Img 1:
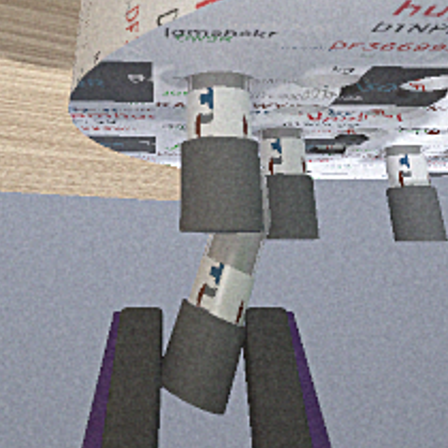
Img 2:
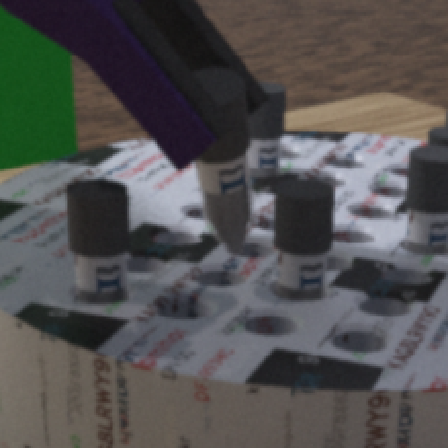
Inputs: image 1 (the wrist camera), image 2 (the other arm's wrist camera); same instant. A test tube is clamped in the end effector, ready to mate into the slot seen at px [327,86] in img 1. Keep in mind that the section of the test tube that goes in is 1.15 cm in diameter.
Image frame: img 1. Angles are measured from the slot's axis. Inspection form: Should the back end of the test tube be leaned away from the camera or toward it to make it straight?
The back end should be leaned 5° away from the camera.
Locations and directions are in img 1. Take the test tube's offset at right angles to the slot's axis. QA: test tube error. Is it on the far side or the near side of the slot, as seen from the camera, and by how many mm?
Far side, 25.2 mm
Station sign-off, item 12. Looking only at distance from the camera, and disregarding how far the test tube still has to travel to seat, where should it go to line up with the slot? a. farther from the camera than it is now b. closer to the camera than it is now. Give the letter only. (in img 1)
b
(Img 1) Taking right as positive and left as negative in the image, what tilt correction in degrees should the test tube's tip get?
-21°
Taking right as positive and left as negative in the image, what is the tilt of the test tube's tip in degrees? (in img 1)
21°
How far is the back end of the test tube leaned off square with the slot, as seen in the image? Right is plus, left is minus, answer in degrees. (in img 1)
-21°
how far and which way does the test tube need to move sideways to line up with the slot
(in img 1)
15.4 mm right
